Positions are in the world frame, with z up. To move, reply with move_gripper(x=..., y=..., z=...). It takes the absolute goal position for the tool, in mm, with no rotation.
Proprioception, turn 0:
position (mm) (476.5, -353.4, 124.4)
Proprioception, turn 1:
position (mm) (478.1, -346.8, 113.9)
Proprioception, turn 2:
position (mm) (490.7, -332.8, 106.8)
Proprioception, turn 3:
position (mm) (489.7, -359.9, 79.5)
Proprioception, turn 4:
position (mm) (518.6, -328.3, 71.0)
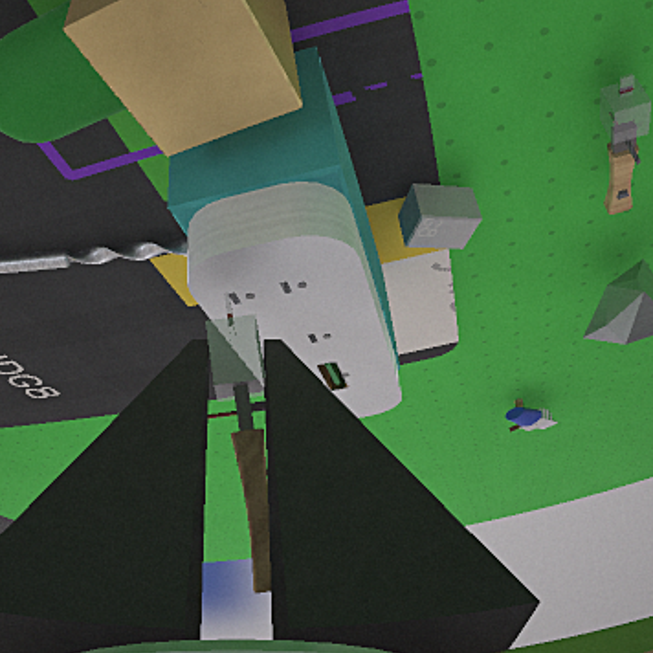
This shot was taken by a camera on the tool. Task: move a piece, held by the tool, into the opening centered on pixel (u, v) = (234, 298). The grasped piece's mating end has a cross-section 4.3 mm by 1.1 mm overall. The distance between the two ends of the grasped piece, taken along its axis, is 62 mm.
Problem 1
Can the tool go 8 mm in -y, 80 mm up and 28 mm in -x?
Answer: move_gripper(x=490.6, y=-336.3, z=151.0)
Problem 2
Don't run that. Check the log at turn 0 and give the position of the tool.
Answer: (476.5, -353.4, 124.4)
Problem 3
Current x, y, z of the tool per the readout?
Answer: (518.6, -328.3, 71.0)
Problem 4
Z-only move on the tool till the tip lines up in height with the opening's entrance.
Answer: move_gripper(x=518.6, y=-328.3, z=68.4)
